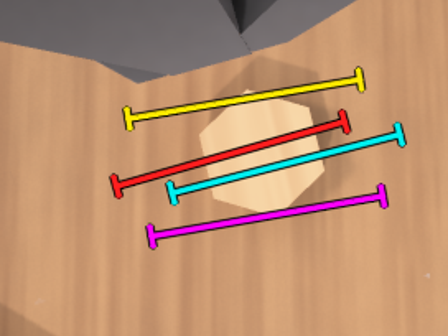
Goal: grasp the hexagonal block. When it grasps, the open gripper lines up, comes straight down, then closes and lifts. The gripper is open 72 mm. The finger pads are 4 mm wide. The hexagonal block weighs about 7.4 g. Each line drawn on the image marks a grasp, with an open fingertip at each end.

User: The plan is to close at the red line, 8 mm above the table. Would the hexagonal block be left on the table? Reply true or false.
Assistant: false
